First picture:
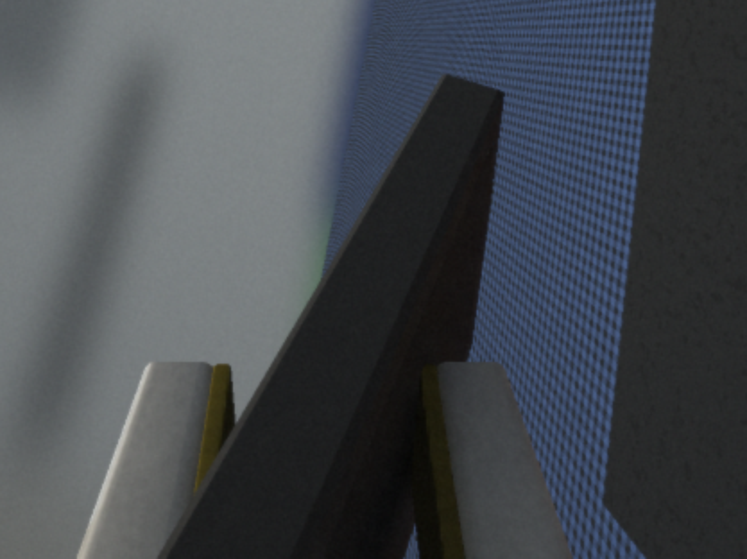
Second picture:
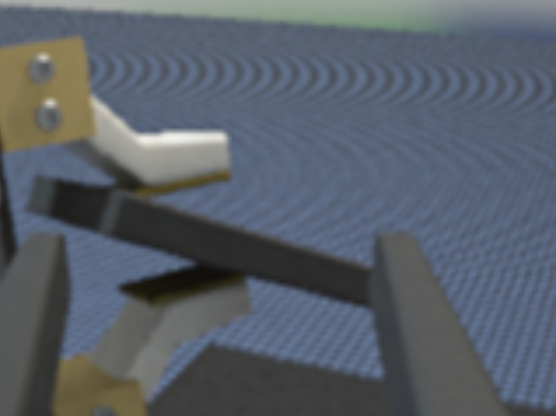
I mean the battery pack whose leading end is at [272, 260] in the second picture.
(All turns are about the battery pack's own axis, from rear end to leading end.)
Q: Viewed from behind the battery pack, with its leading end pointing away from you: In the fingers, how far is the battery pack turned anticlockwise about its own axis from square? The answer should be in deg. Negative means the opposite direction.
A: 27.7
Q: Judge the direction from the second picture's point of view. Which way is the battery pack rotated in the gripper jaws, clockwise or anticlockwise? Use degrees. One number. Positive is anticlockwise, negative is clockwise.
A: -27.7
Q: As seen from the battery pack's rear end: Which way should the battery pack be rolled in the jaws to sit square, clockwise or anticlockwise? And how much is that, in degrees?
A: 27.7 deg clockwise
